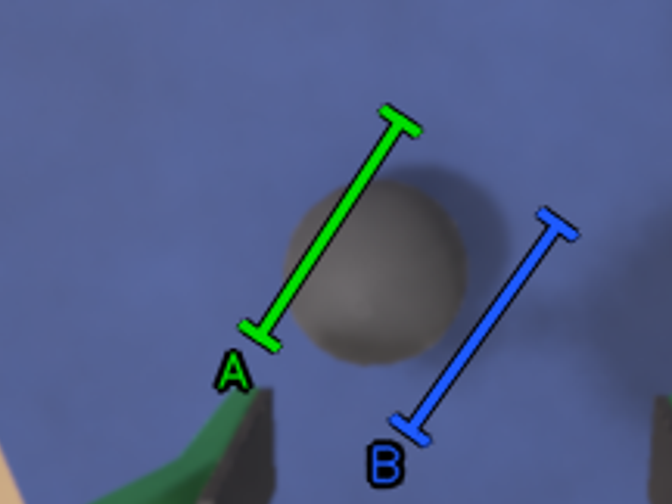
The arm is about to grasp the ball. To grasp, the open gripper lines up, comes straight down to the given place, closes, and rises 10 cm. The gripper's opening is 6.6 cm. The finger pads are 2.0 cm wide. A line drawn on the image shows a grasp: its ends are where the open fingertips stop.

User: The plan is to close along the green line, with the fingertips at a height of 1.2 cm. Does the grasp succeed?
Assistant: Yes.
